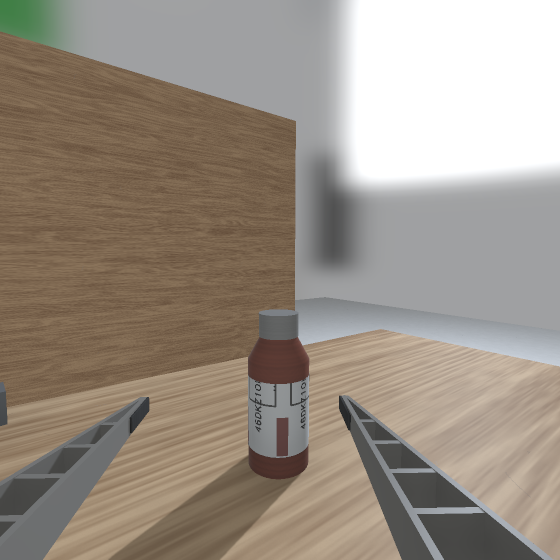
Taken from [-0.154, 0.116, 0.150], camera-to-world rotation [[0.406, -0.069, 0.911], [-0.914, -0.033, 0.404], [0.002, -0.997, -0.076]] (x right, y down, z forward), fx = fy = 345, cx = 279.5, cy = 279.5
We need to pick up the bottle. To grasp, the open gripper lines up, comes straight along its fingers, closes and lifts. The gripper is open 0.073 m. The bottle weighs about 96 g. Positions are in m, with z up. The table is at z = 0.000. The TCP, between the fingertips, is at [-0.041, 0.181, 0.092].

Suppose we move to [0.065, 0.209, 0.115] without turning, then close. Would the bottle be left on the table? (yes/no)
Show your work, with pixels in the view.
Open fingertips: [232, 303] and [337, 302]
Their height above the table: 0.115 m
Way in: clear.
Between the pads: nothing. They close 0.004 m to the side of it.
Answer: yes
